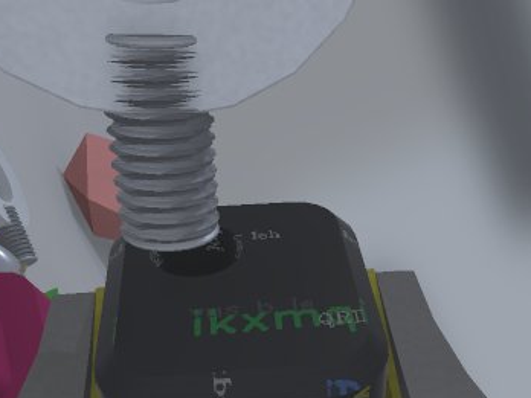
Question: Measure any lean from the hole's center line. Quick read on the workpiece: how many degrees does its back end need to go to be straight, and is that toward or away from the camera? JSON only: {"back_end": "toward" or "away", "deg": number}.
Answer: {"back_end": "toward", "deg": 11}
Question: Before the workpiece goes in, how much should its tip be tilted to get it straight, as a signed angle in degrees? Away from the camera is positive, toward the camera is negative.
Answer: +11°
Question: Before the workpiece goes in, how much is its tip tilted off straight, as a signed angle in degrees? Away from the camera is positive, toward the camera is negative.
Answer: -11°
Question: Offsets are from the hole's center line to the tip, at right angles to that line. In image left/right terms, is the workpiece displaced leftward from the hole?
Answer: Yes
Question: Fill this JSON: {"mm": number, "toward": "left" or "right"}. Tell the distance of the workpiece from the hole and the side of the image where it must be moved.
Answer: {"mm": 2.4, "toward": "right"}
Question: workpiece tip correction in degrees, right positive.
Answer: 3
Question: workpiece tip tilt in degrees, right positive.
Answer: -3
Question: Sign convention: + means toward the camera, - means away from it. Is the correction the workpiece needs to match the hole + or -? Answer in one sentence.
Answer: The correction is -.
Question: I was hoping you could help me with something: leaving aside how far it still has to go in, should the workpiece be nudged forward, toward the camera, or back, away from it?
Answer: back
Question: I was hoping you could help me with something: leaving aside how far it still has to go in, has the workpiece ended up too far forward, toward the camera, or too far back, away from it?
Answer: forward
